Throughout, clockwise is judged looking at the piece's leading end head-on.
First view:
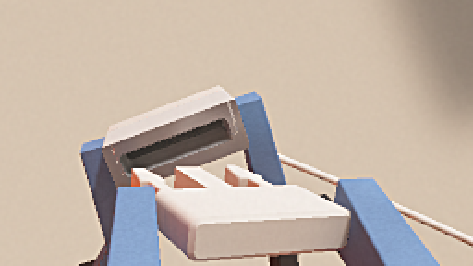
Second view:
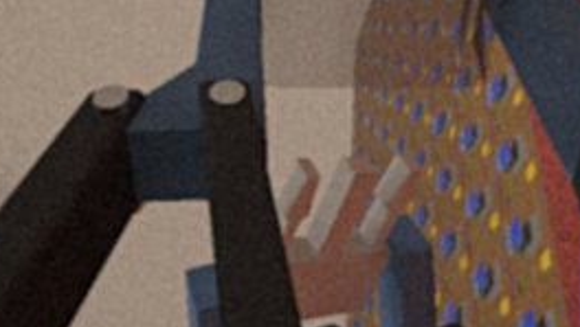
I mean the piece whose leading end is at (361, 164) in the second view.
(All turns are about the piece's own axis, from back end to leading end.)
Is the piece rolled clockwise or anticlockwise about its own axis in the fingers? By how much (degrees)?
5° anticlockwise
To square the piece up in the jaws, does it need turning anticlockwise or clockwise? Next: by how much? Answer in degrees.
5° clockwise
